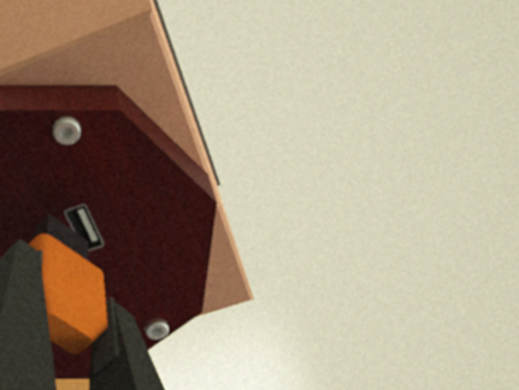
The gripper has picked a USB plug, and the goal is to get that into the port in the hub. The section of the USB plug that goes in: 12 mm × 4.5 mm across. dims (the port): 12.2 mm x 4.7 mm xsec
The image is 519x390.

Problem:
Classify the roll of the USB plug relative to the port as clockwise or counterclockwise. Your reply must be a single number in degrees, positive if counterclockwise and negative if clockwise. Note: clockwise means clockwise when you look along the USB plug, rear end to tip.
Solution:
27
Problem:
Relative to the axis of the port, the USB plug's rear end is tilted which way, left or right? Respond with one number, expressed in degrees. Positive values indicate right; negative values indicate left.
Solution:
0
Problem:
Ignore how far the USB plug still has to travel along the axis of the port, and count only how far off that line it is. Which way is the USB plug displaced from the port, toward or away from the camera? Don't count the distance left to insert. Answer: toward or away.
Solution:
toward
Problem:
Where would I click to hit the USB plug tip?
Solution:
(62, 233)
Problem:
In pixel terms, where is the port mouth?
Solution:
(84, 228)
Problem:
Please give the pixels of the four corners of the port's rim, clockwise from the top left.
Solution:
(65, 211), (84, 205), (102, 244), (84, 251)
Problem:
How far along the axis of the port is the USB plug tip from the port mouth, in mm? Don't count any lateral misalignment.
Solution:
6.1 mm
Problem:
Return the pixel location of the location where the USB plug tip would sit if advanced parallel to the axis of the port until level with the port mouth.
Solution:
(62, 218)
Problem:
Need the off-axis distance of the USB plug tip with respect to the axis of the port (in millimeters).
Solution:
6.0
